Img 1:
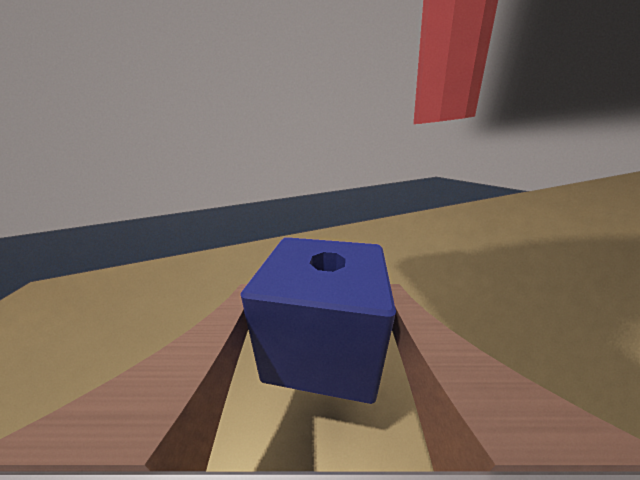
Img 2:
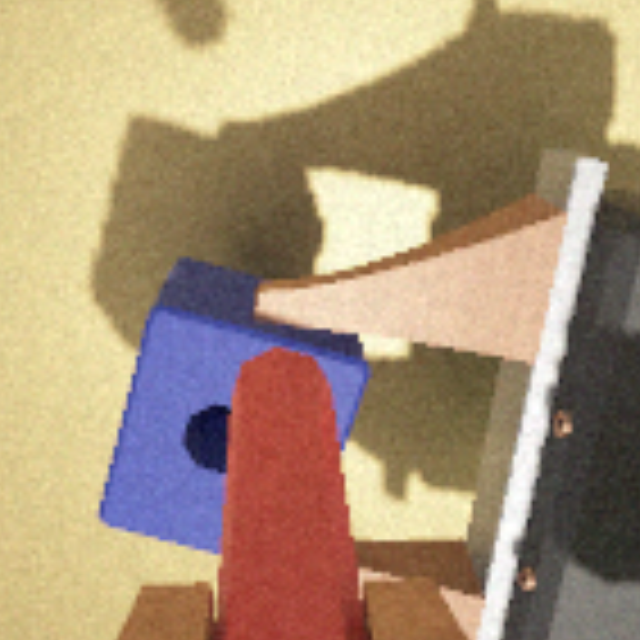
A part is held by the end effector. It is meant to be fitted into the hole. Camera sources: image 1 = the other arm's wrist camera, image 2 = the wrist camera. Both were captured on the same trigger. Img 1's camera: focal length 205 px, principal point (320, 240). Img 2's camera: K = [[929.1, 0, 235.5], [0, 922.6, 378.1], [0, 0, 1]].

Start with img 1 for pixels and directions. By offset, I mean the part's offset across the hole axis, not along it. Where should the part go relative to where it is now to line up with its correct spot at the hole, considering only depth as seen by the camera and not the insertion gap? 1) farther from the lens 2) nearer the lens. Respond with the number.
1

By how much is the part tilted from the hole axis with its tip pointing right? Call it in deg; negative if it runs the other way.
6

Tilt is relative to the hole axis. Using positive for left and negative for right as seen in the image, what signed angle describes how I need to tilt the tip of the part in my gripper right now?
6°

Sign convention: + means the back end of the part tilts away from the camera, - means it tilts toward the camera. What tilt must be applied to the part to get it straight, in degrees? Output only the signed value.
+3

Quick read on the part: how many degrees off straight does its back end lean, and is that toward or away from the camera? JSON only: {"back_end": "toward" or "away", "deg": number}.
{"back_end": "toward", "deg": 3}
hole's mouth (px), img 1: (327, 261)
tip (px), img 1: (442, 120)
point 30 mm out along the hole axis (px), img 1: (329, 188)
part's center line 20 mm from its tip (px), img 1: (456, 17)
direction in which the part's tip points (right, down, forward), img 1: [0.12, 0.88, 0.46]
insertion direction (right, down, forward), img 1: [0.00, 0.90, 0.44]
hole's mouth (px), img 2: (219, 439)
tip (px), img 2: (281, 391)
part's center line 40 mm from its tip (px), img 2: (286, 561)
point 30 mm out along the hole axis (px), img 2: (209, 505)
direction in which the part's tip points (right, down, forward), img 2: [0.03, -0.44, 0.90]
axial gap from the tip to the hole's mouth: 50.2 mm
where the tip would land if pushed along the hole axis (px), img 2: (280, 305)
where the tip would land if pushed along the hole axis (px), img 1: (407, 274)
